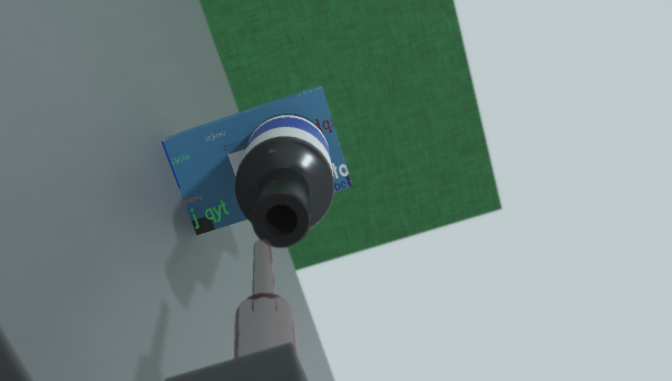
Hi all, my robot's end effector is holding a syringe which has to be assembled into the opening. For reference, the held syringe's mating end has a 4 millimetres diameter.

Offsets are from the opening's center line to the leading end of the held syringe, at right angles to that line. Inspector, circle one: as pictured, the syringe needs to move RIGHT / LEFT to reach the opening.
Right
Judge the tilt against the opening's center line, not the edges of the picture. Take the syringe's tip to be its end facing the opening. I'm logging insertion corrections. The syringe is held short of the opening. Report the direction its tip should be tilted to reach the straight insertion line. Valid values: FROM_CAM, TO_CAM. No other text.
FROM_CAM
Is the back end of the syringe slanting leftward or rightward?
It slants rightward.
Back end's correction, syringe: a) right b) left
b
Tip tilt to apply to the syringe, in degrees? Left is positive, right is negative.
-5°
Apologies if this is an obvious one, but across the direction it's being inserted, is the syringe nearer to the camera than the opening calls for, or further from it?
further
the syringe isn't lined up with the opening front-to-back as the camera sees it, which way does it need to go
forward, toward the camera
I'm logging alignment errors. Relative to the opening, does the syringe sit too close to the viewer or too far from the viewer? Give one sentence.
It sits too far from the viewer.
